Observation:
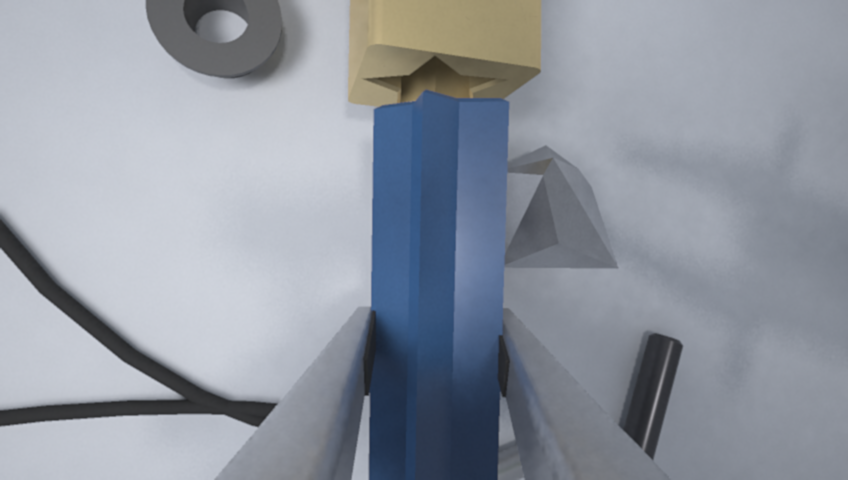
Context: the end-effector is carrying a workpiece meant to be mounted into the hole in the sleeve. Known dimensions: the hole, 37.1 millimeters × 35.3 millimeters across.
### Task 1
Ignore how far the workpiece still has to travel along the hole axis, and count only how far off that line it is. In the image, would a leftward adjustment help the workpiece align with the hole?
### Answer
Yes
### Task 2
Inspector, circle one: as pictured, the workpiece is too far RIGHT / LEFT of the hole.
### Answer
Right
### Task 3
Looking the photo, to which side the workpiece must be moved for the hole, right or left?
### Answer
Left
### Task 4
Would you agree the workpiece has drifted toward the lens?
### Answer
Yes
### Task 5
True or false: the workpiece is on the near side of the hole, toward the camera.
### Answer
True
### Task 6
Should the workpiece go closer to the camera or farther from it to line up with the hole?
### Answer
Farther
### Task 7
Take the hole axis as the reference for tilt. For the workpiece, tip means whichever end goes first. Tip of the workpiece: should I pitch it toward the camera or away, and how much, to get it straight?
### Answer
Away, 5°
